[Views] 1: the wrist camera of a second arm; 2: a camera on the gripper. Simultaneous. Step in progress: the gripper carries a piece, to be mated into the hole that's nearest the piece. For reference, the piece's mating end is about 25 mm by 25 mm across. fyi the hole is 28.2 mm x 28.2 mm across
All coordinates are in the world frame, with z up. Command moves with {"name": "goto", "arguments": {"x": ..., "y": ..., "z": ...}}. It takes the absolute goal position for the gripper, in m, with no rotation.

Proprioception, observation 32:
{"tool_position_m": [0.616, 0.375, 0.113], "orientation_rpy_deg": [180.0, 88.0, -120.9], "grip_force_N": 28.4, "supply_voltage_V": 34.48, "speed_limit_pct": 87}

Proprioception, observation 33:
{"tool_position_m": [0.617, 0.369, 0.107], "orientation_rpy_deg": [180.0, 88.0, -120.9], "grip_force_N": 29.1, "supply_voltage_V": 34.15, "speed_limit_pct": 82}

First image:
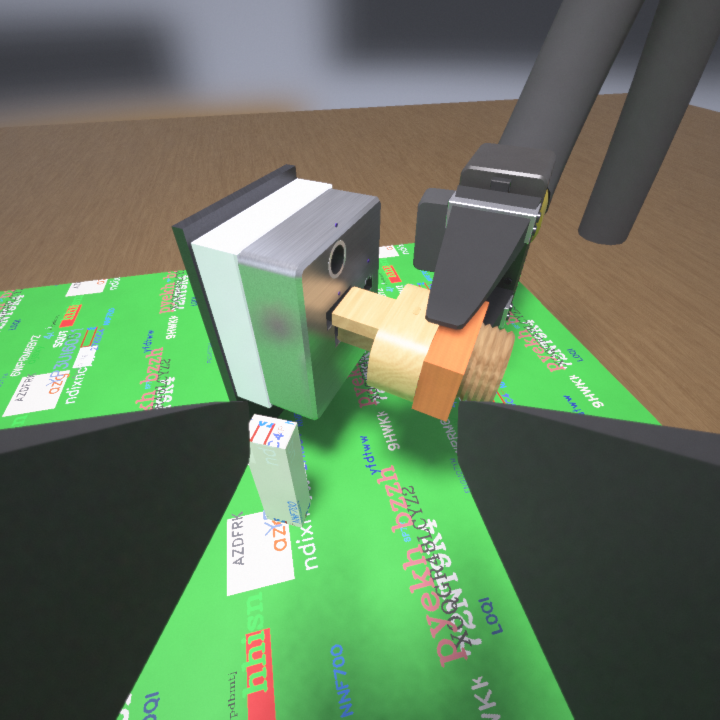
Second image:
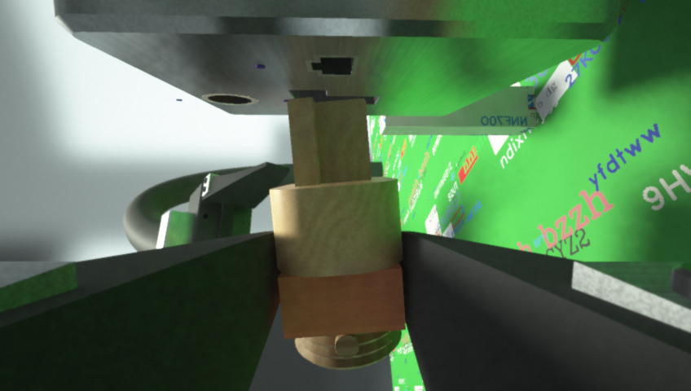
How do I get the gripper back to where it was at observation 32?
{"name": "goto", "arguments": {"x": 0.616, "y": 0.375, "z": 0.113}}
